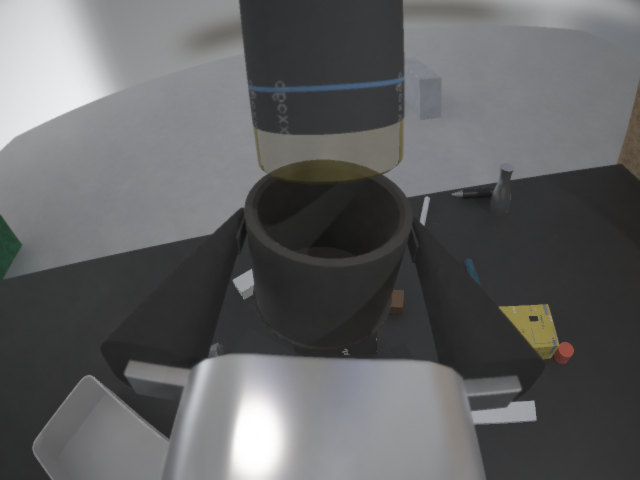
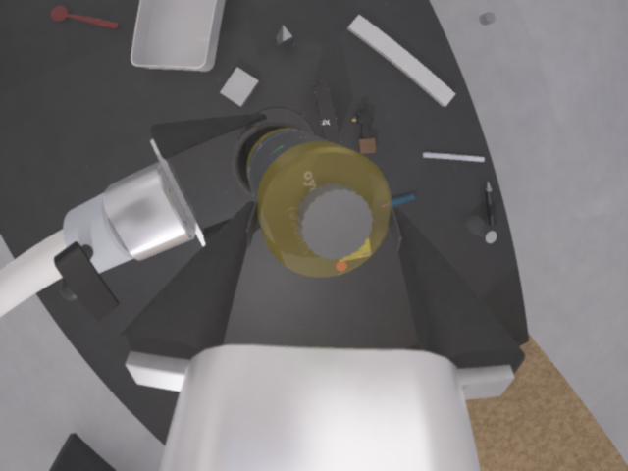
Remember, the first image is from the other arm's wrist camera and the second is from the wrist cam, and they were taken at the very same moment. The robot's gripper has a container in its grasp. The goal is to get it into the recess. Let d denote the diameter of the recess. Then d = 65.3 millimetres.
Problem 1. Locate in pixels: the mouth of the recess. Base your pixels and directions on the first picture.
(329, 202)
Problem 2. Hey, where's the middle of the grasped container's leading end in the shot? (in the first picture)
(330, 158)
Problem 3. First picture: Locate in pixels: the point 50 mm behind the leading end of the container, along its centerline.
(323, 44)
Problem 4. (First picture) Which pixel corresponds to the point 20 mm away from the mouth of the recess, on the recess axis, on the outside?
(331, 165)
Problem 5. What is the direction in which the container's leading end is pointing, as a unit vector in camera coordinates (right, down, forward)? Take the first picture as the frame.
[0.06, 0.85, 0.52]
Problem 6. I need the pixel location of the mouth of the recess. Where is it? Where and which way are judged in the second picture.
(275, 164)
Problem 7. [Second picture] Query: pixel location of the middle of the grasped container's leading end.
(286, 167)
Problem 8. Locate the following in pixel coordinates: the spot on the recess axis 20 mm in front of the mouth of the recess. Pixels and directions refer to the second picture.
(274, 173)
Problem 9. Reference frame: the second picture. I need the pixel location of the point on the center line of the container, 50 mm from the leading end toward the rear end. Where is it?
(297, 180)
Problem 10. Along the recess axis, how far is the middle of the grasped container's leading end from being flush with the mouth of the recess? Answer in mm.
17.5 mm
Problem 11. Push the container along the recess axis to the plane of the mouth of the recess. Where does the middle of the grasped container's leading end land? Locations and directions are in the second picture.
(286, 160)
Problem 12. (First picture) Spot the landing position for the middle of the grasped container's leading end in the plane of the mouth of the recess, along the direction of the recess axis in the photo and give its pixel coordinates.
(328, 189)
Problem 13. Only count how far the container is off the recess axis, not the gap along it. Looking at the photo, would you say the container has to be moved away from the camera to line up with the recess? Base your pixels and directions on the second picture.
Yes
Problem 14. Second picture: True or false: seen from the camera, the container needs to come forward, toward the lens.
False
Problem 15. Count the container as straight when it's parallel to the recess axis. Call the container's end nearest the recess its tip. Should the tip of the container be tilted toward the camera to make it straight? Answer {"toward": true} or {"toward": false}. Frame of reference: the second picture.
{"toward": true}
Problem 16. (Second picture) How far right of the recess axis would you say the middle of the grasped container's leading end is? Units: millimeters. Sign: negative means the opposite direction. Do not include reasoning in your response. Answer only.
+9.2
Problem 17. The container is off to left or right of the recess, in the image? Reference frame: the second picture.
Right
